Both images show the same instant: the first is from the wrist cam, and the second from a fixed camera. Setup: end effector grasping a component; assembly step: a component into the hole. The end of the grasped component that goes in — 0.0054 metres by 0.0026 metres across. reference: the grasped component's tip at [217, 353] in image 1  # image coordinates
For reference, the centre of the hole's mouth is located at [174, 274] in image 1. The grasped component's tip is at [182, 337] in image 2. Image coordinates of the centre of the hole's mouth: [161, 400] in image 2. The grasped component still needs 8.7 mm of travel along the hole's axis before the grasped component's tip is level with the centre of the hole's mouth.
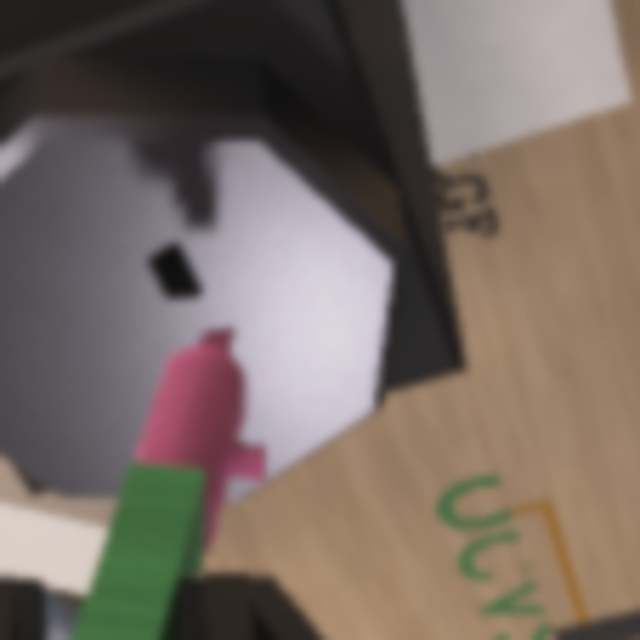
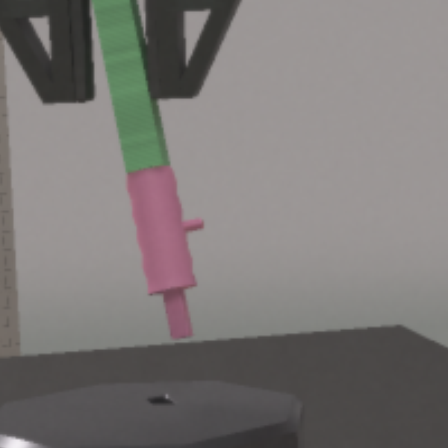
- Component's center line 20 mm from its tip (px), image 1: [174, 497]
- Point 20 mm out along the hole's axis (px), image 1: [174, 443]
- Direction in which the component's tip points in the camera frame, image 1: [0.16, -0.62, 0.76]
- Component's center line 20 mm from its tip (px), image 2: [153, 193]
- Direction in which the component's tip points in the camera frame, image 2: [0.20, 0.98, -0.09]
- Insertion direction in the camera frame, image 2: [0.04, 0.99, 0.10]
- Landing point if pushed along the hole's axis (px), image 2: [185, 401]
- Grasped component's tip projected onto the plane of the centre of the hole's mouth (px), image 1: [215, 284]

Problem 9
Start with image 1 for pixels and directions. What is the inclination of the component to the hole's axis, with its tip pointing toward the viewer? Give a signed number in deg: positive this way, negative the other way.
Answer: -11

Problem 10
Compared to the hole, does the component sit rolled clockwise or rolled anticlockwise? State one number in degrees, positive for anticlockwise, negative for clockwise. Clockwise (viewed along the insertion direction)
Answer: -22

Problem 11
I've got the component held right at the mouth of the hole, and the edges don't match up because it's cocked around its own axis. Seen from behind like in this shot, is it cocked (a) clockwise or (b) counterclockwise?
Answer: a

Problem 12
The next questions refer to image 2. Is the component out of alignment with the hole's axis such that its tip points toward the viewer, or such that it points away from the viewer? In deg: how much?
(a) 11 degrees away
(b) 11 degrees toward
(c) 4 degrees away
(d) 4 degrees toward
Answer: b

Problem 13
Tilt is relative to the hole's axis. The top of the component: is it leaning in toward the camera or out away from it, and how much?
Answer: Out away from the camera, 11 degrees

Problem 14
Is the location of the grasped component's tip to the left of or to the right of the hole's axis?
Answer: Right

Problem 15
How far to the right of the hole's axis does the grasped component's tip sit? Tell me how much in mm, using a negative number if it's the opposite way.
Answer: 3.3
